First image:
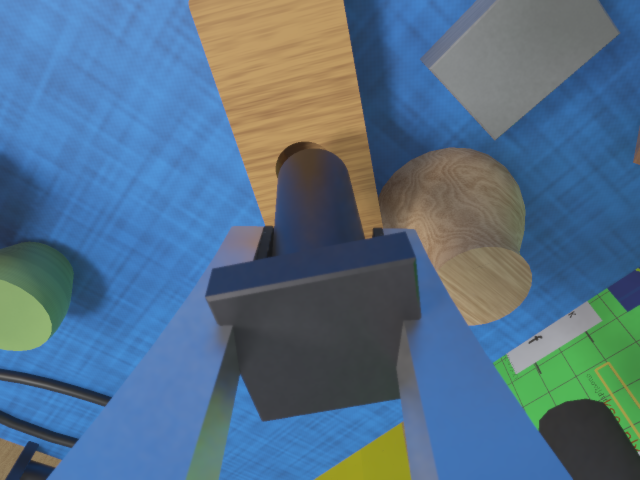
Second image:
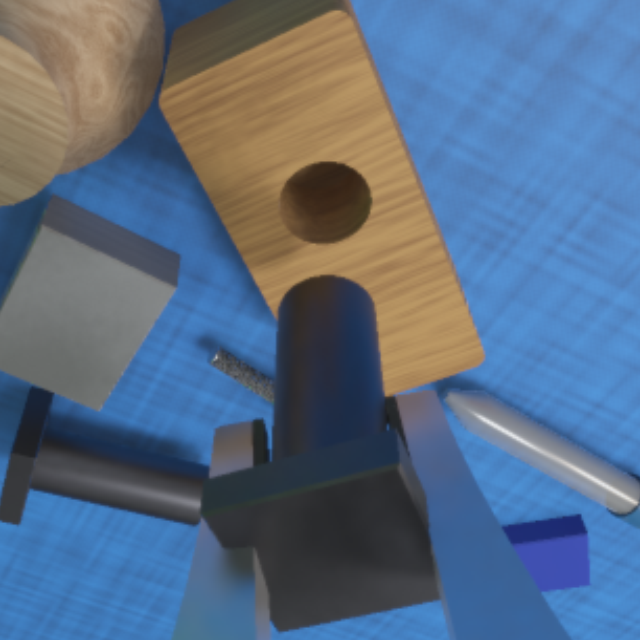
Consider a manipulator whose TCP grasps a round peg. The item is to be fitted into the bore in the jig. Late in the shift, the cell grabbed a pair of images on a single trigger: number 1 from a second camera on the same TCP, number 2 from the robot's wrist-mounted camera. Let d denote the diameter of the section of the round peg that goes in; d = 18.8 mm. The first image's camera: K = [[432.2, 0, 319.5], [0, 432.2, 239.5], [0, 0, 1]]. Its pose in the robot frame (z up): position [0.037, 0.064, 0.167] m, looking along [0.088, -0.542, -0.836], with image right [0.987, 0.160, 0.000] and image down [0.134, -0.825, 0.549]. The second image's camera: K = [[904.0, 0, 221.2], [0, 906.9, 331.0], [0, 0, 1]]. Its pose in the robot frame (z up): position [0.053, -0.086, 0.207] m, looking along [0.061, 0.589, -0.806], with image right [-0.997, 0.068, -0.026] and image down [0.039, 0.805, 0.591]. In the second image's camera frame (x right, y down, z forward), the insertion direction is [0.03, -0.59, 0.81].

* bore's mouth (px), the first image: (305, 170)
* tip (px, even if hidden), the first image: (313, 179)
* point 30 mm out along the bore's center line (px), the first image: (302, 216)
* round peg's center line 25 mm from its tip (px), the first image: (317, 229)
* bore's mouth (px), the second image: (325, 204)
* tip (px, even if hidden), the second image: (326, 310)
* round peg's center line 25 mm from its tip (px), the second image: (328, 395)
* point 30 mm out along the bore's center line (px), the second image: (335, 282)
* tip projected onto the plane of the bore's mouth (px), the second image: (318, 242)
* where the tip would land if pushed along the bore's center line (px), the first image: (314, 144)
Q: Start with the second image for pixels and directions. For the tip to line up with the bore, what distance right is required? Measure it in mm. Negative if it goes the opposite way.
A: +2.4
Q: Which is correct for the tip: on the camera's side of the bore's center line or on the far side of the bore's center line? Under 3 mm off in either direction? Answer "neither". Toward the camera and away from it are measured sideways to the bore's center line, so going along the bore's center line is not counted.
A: far side
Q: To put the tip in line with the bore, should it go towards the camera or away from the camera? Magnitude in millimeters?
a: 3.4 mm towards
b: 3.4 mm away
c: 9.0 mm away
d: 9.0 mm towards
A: d
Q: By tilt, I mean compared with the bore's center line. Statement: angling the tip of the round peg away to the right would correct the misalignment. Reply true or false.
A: false
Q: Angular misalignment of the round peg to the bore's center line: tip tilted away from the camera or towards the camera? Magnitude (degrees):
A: 0°
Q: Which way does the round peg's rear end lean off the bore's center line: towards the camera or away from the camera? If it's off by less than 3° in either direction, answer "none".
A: none
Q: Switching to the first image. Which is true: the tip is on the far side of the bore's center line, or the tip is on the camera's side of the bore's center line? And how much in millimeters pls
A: 9.0 mm to the camera's side
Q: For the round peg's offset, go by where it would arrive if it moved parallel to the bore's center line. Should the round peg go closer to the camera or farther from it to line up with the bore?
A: Farther
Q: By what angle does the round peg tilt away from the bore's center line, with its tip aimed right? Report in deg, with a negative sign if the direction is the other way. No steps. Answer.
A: -3
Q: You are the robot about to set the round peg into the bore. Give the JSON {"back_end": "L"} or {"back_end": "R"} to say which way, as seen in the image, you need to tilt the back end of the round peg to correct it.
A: {"back_end": "L"}
